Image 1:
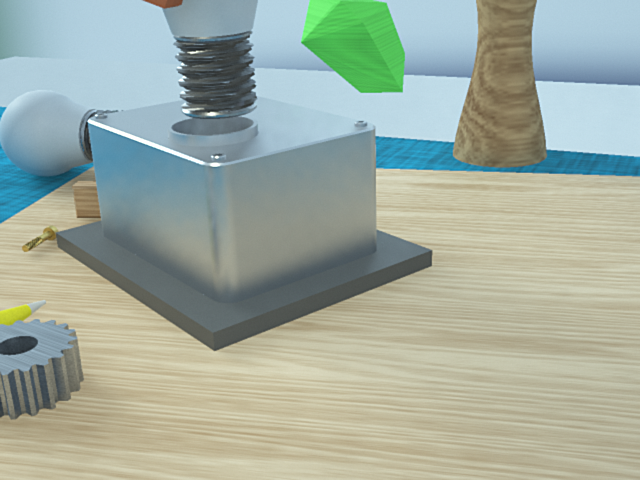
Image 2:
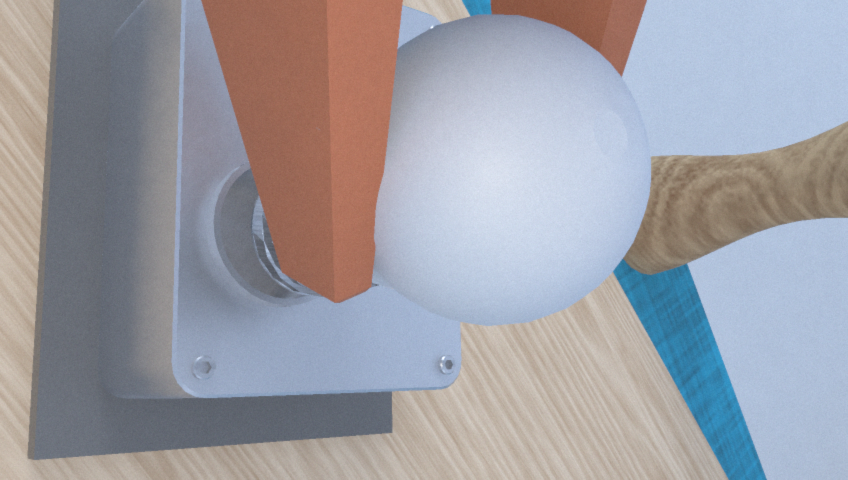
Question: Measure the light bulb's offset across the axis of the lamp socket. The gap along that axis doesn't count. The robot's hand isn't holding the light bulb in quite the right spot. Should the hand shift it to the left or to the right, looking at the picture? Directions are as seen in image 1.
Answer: It should shift it to the left.

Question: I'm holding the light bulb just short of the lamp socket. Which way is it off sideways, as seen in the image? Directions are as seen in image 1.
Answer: Right.
